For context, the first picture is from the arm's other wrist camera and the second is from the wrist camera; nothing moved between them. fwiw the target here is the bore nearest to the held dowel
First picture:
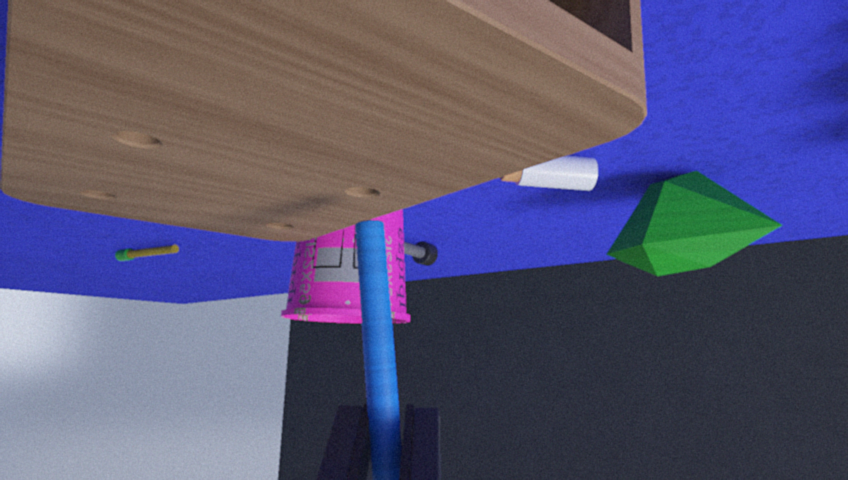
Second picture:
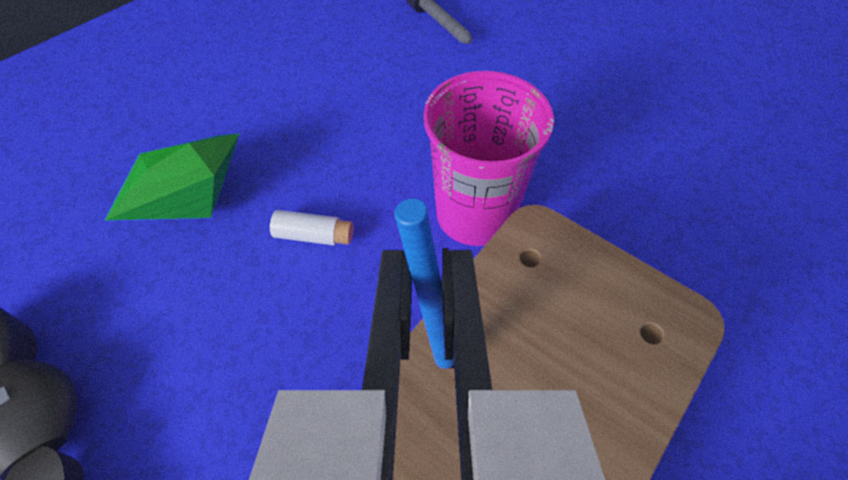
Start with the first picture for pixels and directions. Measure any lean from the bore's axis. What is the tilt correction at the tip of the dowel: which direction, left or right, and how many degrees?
Right, 7°

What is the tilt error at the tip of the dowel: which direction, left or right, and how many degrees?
Left, 7°

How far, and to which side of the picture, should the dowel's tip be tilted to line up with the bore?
7° to the right

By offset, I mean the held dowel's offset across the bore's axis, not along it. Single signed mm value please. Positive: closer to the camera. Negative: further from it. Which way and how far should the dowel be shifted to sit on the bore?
-3.8

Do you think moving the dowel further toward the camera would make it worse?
Yes

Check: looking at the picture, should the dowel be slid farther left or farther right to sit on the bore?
Farther left
